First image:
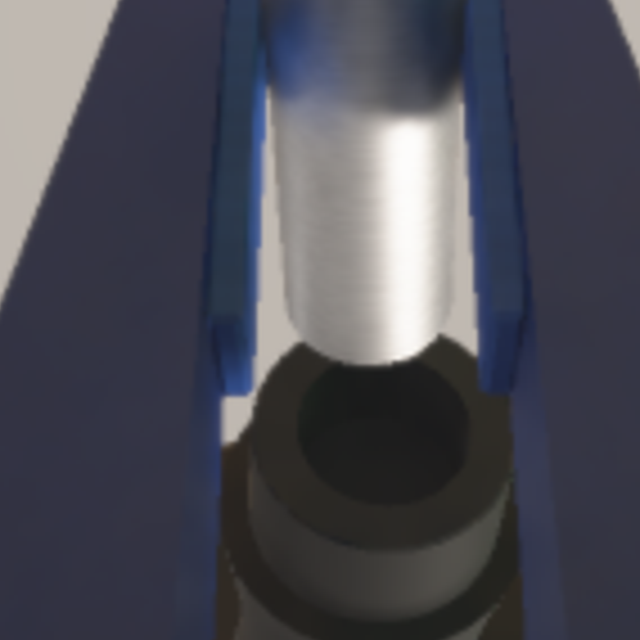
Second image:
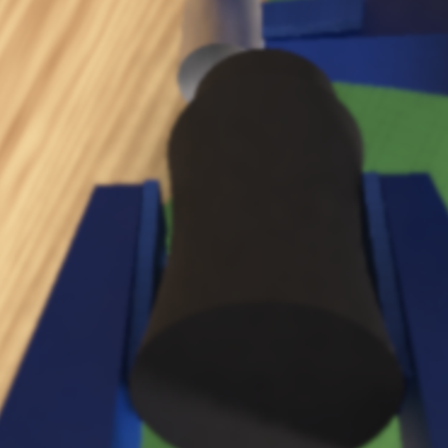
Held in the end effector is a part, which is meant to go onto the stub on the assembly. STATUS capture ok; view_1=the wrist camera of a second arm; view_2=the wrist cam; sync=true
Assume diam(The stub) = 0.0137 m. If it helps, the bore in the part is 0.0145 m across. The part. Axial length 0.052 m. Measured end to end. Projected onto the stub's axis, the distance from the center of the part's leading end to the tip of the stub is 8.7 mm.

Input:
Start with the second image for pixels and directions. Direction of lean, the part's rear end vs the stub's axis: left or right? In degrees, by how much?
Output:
1.3° left
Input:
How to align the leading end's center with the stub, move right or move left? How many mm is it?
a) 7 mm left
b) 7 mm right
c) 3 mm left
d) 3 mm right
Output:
a
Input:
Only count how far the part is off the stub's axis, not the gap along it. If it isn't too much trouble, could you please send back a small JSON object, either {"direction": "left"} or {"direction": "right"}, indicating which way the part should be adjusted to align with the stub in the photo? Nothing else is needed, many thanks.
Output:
{"direction": "left"}
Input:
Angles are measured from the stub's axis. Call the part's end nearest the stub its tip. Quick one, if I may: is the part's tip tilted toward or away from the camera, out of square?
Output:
Away
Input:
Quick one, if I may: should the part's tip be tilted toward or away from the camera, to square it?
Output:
Toward
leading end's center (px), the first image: (384, 426)
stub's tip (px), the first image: (368, 294)
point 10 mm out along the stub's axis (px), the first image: (369, 366)
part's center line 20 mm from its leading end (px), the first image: (368, 547)
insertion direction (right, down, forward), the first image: [-0.01, -0.74, -0.67]
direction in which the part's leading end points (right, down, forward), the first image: [0.06, -0.74, -0.67]
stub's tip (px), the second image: (220, 80)
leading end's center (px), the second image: (264, 112)
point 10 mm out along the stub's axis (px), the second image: (219, 119)
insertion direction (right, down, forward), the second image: [0.01, -0.69, 0.72]
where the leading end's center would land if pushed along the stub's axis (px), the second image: (263, 78)
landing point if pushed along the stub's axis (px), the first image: (383, 363)
